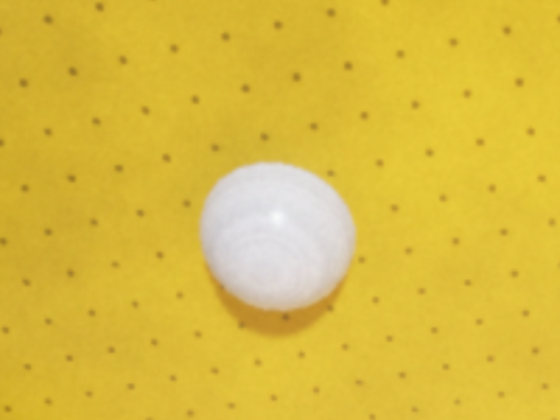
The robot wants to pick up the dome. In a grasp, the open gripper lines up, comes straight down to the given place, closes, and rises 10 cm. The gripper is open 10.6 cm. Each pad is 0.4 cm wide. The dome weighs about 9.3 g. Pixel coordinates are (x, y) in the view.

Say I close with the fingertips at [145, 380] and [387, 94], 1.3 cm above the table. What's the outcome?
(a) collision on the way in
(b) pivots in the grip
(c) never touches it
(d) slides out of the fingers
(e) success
d
